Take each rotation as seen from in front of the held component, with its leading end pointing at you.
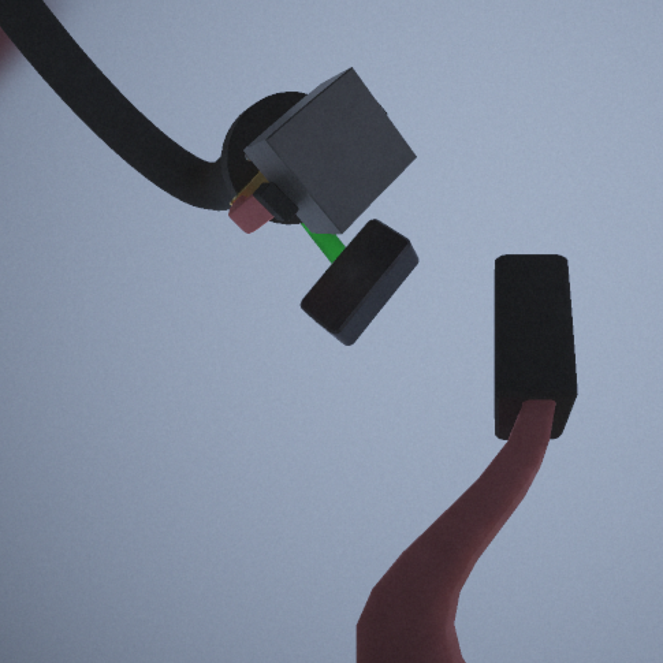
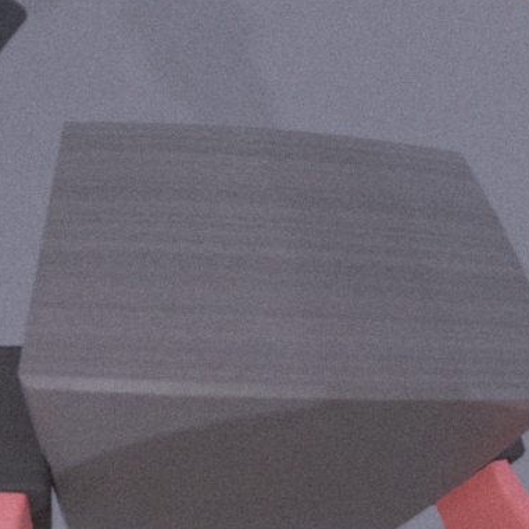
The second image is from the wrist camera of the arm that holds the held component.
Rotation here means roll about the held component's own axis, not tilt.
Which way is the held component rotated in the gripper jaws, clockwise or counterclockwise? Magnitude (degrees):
5° clockwise

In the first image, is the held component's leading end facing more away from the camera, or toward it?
Toward
